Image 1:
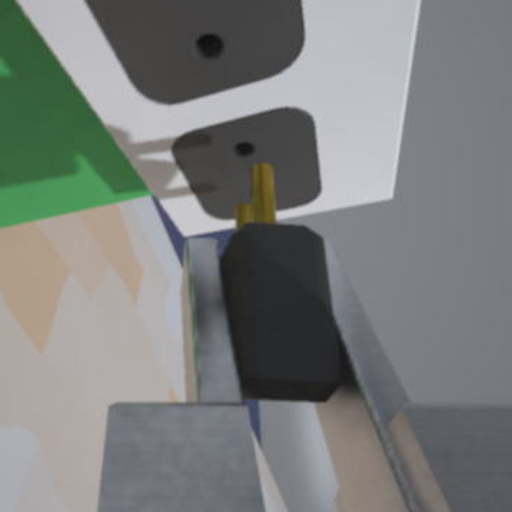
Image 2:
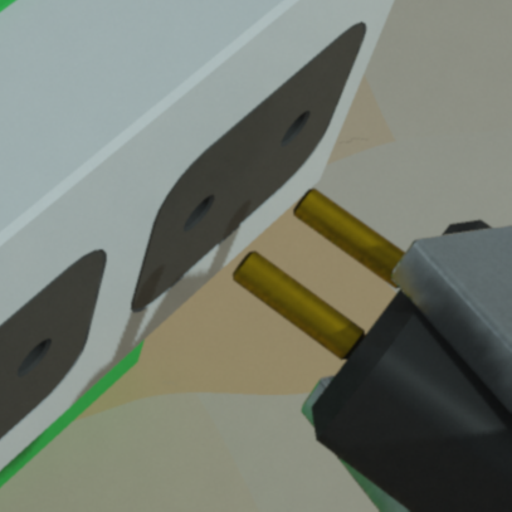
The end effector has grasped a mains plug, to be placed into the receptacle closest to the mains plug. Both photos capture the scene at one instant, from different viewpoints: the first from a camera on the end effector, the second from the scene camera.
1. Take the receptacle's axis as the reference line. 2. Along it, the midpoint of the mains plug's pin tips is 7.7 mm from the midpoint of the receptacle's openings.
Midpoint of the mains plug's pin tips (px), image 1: (251, 187)
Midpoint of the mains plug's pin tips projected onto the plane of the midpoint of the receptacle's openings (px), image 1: (247, 161)
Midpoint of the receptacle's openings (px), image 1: (251, 173)
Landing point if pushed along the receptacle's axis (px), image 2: (222, 191)
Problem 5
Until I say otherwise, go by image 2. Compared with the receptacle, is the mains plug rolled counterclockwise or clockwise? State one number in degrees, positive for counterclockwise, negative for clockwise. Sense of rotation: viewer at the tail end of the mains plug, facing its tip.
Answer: -22.3
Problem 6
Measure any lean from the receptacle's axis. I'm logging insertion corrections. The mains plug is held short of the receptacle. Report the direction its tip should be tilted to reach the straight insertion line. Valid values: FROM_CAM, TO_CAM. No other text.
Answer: FROM_CAM
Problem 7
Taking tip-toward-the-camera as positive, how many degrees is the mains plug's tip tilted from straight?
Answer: 8.4 degrees
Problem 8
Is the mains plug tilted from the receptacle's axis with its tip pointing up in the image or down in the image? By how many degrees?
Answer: Down, 2.0°
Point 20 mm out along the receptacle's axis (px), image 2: (379, 270)
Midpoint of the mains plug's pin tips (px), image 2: (272, 230)
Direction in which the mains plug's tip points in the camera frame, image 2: [-0.76, -0.59, 0.27]
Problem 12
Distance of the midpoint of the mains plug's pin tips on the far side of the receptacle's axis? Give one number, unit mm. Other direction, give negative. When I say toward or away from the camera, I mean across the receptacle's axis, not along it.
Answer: -3.0
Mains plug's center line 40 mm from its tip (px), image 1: (261, 379)
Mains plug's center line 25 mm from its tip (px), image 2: (449, 358)
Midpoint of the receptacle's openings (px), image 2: (248, 170)
